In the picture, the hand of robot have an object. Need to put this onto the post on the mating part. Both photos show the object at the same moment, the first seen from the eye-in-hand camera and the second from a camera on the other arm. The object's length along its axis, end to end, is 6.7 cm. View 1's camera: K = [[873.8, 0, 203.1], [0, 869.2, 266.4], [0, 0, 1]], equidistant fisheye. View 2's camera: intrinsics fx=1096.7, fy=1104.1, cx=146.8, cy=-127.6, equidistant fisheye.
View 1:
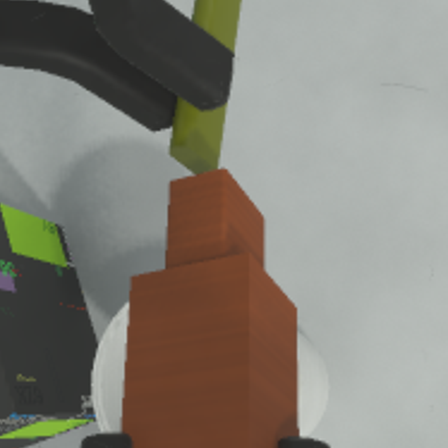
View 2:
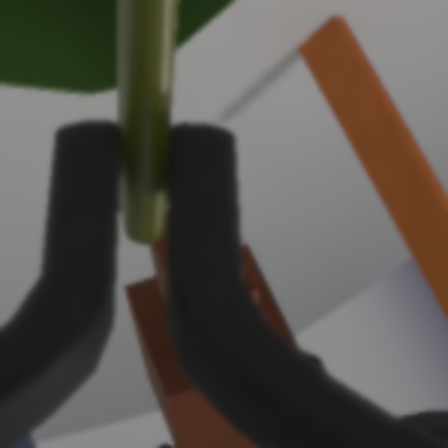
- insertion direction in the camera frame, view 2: [0.02, -0.81, -0.59]
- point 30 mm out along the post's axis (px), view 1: [164, 355]
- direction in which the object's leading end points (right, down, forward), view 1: [0.02, -0.88, 0.47]
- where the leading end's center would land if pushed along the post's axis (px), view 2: [202, 208]
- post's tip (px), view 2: [140, 206]
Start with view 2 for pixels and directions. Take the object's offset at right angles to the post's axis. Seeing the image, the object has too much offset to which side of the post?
The right
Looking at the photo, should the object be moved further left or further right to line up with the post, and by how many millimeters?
Further left, 6 mm
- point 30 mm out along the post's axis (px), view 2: [135, 347]
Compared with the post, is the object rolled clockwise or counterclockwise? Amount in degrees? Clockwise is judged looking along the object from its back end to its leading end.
clockwise, 9°
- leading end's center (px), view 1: [218, 198]
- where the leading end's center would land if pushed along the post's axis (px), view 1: [224, 150]
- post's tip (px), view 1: [193, 162]
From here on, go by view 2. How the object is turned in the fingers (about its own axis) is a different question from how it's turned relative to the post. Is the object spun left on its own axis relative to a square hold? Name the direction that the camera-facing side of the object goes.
yes
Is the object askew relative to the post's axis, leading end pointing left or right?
left
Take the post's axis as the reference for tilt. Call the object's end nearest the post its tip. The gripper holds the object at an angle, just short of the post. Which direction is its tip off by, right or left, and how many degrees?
Left, 8 degrees
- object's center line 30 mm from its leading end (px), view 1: [214, 403]
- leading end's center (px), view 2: [198, 250]
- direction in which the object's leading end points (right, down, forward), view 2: [-0.12, -0.80, -0.58]
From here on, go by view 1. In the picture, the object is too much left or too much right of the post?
Too much right
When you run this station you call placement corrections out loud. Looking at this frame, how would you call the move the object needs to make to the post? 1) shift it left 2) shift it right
1
